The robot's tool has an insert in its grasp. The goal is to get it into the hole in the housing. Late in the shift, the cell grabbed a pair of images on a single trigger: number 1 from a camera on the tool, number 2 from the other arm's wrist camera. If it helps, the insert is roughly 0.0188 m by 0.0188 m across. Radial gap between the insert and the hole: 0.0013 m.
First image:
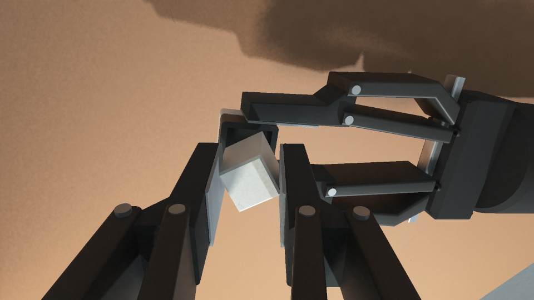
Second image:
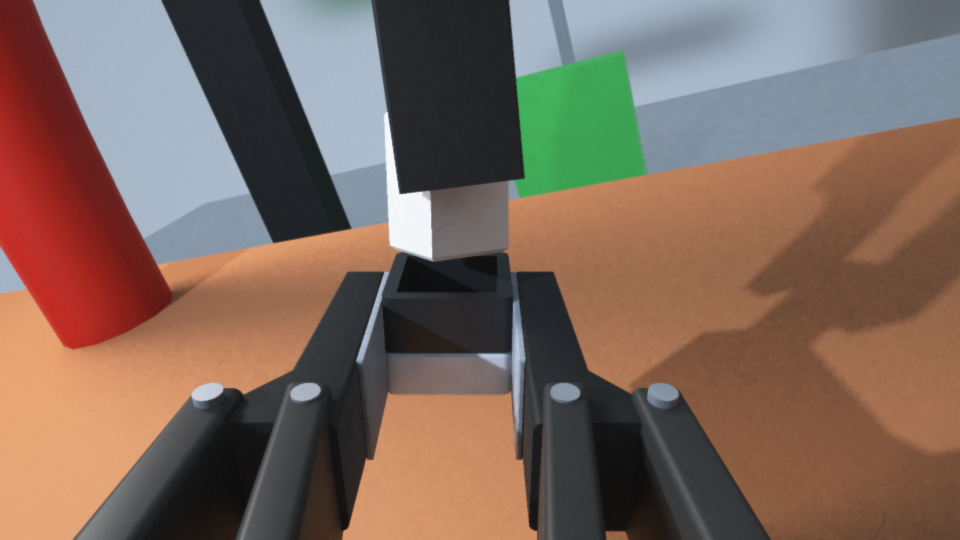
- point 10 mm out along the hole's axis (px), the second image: (449, 230)
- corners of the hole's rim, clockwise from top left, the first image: (227, 127), (272, 131), (266, 172), (222, 169)
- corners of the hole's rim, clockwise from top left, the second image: (407, 256), (496, 256), (499, 292), (396, 292)
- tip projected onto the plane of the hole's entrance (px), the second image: (448, 276)

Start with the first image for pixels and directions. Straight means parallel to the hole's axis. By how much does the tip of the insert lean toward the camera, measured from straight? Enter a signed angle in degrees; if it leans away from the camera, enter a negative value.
-3.2°

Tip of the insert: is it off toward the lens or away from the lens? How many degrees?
Away from the lens, 3.2°
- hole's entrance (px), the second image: (449, 273)

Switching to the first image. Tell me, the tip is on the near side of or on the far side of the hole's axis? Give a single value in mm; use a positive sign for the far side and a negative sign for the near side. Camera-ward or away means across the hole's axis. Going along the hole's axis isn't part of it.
0.9

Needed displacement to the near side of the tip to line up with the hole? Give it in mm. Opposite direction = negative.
0.9
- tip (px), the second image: (448, 250)
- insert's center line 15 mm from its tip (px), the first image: (251, 169)
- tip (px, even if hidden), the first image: (253, 156)
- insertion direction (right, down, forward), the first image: [-0.16, -0.37, 0.92]

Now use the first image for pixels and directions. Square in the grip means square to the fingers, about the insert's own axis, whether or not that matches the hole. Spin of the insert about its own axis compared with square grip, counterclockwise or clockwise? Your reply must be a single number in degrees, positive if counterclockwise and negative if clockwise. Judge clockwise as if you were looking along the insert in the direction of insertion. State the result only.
26.3
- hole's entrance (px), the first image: (247, 150)

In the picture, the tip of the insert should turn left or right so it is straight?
left

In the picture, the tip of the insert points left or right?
right
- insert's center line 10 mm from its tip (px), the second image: (447, 204)
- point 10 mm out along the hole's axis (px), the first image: (249, 158)
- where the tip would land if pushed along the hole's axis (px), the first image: (251, 151)

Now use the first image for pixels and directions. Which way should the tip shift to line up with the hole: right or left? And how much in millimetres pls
1.8 mm left

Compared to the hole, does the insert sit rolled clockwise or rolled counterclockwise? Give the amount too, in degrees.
34.1 deg counterclockwise

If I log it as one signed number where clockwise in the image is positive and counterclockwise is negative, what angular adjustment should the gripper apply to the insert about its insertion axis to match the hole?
34.1°
